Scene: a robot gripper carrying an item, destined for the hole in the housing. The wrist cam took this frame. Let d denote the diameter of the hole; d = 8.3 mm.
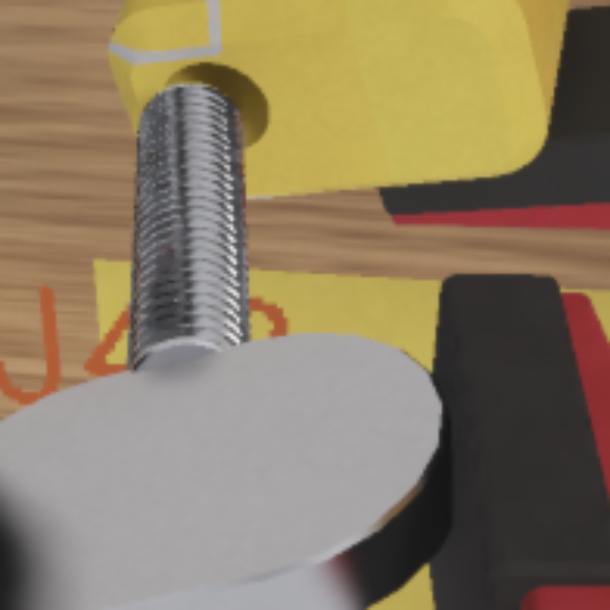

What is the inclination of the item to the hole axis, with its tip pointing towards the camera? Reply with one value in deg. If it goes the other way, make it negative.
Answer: -13

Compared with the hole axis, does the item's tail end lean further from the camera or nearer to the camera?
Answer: nearer

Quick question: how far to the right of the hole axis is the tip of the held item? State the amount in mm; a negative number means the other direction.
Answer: -1.3

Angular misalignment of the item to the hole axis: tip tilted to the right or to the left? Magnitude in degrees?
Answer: left, 9°

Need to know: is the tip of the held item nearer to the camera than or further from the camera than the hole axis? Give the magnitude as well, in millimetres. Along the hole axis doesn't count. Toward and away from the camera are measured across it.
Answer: 0.0 mm

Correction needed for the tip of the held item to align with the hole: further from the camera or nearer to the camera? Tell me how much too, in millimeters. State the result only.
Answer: 0.0 mm
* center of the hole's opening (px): (215, 108)
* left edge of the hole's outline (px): (162, 89)
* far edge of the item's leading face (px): (178, 171)
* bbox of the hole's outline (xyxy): [161, 62, 269, 152]
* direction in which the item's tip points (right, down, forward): [-0.02, -0.63, 0.78]
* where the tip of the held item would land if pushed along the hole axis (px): (199, 102)
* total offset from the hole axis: 1.3 mm
